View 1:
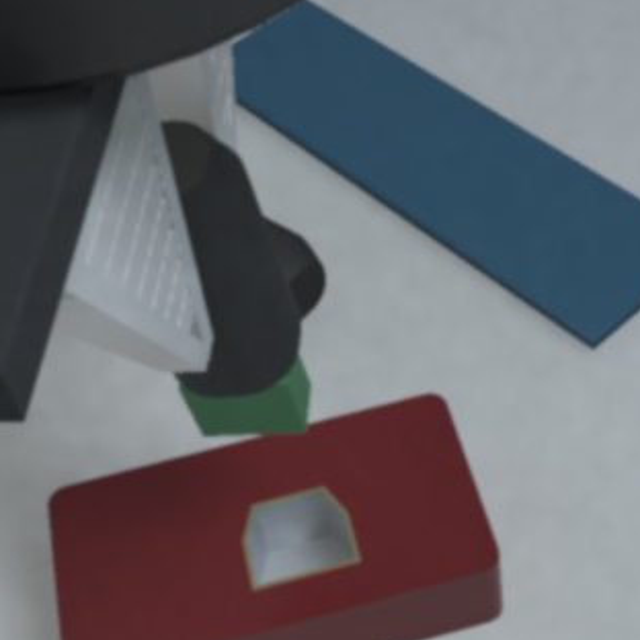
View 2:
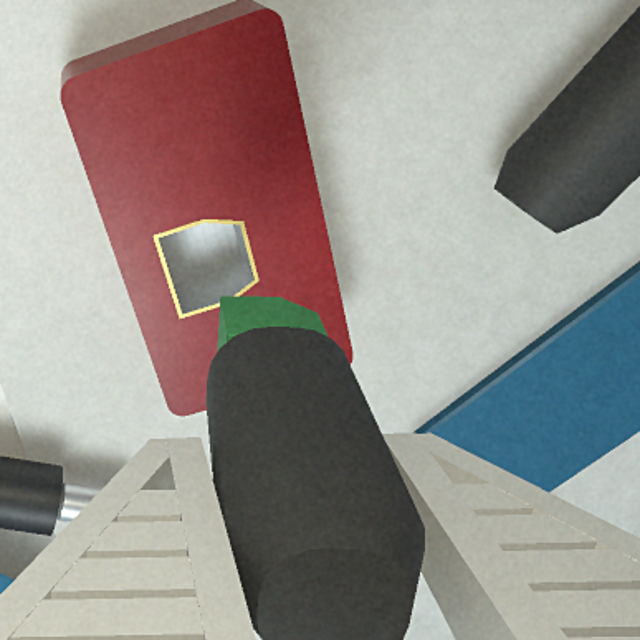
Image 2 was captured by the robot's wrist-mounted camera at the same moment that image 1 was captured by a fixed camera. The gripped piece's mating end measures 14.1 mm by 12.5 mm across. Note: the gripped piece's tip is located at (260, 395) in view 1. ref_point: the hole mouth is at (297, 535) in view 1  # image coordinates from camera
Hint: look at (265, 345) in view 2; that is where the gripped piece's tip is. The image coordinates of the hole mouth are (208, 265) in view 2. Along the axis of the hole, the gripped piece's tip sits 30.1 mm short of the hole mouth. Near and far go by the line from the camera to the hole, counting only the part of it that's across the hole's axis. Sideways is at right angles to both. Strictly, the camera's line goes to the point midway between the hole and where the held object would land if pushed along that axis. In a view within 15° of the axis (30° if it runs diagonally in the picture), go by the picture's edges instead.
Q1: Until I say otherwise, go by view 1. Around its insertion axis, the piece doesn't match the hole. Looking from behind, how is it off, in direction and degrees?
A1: Clockwise by 18°

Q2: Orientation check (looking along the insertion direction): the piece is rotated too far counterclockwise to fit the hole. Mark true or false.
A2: False

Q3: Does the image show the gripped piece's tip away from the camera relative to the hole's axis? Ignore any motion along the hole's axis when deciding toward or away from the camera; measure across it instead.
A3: Yes

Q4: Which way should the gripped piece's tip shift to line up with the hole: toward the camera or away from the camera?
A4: Toward

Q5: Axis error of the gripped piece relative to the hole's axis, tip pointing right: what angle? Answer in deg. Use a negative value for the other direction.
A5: 5

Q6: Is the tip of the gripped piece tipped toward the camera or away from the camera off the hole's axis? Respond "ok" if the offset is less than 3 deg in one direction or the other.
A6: Away

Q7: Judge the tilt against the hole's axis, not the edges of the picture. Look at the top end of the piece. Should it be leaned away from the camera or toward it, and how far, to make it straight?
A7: Away from the camera, 5 degrees

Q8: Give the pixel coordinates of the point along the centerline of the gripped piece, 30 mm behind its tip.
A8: (201, 263)

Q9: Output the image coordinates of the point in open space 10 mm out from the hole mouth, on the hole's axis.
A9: (287, 496)

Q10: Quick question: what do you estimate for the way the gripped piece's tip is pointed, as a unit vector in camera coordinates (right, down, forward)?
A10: [0.15, 0.60, 0.79]

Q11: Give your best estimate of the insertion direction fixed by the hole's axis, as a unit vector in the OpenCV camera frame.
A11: [0.08, 0.69, 0.72]

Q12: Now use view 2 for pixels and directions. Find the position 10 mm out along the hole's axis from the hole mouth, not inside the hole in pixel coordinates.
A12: (218, 290)

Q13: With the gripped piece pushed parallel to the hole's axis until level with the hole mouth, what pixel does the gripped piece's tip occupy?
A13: (225, 258)

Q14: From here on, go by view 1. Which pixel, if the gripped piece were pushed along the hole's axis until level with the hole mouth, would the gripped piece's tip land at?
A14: (291, 519)
